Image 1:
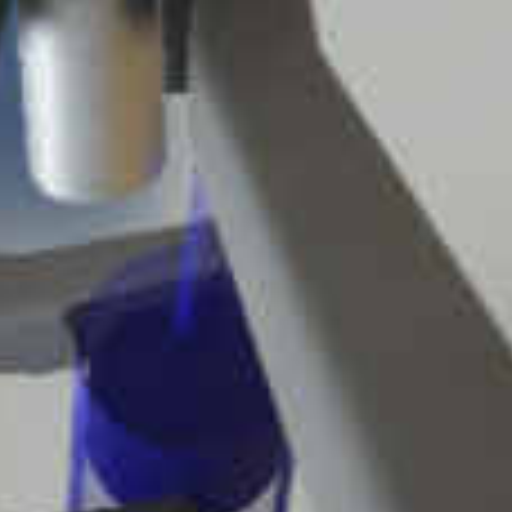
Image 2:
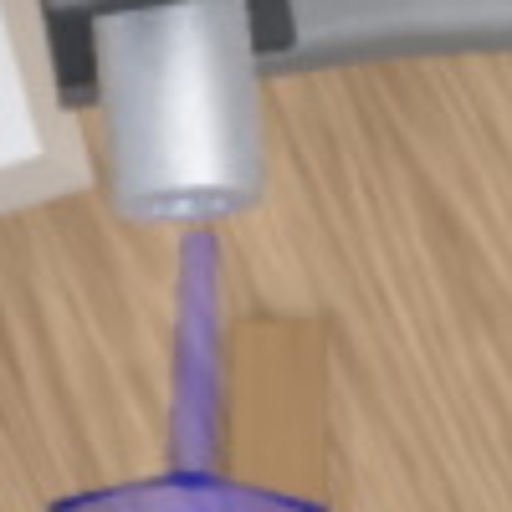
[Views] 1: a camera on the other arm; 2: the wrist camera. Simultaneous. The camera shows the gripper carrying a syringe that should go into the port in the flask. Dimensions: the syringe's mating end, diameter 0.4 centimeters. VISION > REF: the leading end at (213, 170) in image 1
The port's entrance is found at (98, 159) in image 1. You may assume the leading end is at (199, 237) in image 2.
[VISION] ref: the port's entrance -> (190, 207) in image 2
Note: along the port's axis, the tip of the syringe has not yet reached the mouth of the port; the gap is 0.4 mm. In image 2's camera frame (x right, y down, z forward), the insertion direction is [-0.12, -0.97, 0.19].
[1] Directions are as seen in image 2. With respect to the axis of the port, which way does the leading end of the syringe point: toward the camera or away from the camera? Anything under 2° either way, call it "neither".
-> away
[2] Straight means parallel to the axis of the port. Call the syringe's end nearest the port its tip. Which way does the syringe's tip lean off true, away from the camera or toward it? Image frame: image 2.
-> Away
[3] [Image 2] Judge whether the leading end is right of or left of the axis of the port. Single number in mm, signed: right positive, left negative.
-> +0.5
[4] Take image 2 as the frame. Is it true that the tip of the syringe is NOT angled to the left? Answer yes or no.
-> yes
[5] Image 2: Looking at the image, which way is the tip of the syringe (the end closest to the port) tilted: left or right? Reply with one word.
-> right
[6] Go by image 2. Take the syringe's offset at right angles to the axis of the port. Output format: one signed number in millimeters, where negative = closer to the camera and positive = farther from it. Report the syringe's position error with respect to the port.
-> 10.4
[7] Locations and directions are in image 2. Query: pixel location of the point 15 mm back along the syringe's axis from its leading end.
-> (193, 412)
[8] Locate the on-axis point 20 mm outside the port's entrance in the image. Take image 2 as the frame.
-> (217, 461)
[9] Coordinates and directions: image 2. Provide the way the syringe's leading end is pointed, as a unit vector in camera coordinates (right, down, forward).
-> [0.00, -0.95, 0.31]
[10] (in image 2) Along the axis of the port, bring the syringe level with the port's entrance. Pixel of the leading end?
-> (199, 232)
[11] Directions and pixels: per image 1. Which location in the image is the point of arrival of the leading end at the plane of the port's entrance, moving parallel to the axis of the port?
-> (212, 166)
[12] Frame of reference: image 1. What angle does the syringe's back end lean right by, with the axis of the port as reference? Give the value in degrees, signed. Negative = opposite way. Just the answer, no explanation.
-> -5
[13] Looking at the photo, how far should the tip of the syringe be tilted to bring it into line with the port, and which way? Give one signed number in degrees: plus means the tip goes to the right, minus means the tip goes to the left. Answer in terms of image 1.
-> -5°
